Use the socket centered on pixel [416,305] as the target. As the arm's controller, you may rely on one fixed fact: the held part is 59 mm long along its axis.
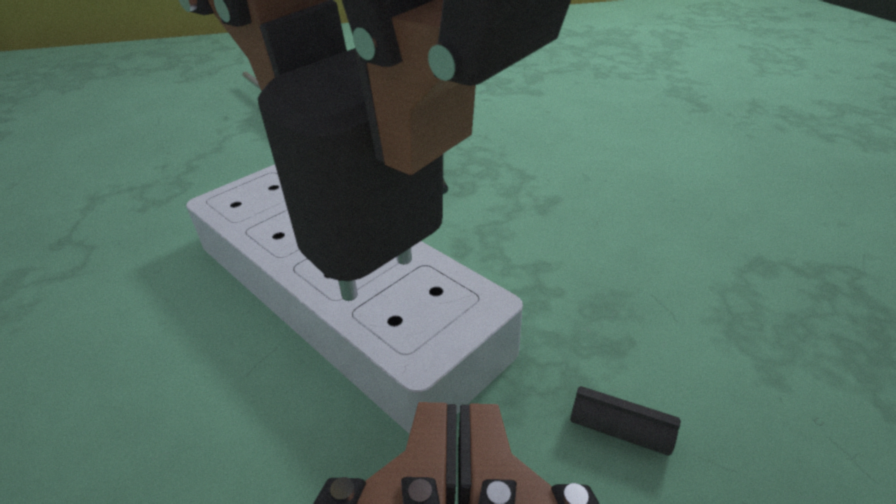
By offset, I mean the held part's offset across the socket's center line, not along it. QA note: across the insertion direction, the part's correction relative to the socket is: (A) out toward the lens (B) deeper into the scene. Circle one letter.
B
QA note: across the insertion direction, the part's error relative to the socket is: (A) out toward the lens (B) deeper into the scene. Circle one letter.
A
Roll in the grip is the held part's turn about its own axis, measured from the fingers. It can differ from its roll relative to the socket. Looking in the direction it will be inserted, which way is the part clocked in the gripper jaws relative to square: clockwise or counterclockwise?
Clockwise
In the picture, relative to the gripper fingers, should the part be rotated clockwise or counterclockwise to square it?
It should be rotated counterclockwise.
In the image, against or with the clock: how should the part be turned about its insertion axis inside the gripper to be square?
against the clock
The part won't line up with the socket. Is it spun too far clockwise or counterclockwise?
It's spun 2° too far clockwise.
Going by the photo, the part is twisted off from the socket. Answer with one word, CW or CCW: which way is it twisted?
CW
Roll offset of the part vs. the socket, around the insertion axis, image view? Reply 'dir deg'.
cw 2
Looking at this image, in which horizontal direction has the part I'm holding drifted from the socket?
To the left.
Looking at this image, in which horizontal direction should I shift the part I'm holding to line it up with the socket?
To the right.
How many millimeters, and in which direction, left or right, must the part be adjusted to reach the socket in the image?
10 mm, right
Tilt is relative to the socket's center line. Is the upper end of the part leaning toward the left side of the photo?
No
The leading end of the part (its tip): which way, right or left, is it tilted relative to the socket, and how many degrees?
Left, 2°
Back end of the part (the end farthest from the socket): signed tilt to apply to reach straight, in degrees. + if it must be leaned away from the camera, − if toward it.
8°
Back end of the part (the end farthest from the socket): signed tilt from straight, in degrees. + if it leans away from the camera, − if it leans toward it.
-8°
